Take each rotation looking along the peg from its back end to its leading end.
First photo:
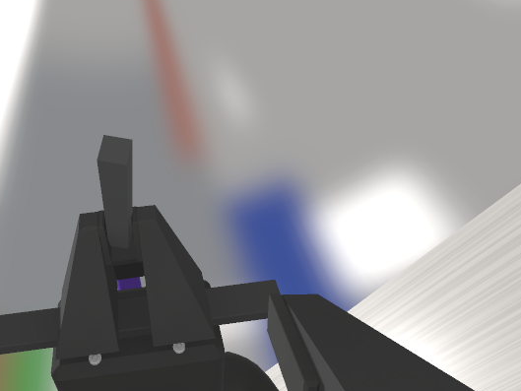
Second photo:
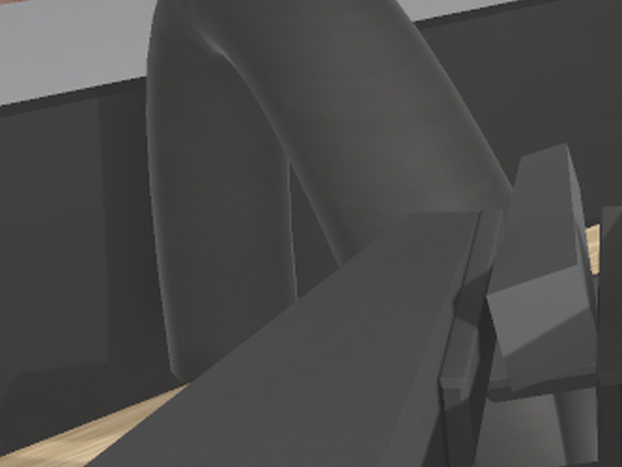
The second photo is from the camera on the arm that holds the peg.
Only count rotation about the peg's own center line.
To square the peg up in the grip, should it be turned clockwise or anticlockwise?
clockwise
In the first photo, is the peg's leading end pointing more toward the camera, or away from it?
toward
